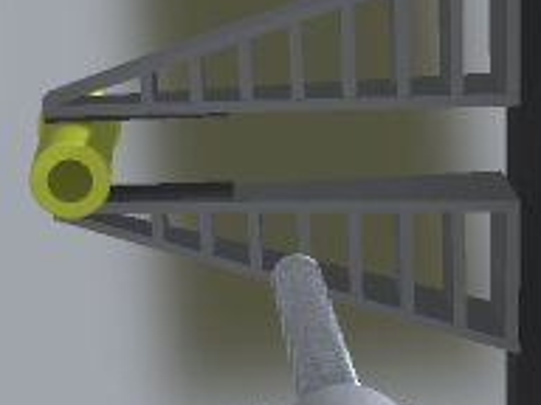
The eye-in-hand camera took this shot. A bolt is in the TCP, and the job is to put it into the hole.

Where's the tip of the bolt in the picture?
(296, 276)

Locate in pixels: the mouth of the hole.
(70, 181)

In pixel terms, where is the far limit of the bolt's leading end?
(298, 299)

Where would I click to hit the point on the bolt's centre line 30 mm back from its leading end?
(322, 369)

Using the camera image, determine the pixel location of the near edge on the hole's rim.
(66, 159)

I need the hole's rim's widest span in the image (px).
46 px

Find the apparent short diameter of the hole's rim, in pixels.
43 px

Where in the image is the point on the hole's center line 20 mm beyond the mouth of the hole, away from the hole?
(63, 221)

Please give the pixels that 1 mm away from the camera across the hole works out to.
5.3

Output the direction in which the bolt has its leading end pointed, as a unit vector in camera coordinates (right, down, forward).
[0.03, -0.22, 0.98]

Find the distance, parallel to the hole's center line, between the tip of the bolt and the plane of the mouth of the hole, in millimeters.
26 mm

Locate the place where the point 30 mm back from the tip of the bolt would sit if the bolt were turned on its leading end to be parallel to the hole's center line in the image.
(332, 371)

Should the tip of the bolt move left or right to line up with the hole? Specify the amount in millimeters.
Left, 36 mm

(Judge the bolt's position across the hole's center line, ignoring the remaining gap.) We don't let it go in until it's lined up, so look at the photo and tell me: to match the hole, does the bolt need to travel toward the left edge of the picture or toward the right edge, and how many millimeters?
Toward the left edge, 36 mm

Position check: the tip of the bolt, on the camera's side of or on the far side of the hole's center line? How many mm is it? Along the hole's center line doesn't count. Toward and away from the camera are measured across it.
Far side, 11 mm

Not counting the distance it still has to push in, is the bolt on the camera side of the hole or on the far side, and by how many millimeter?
On the far side, 11 mm.

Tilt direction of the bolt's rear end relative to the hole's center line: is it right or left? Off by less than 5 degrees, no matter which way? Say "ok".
ok
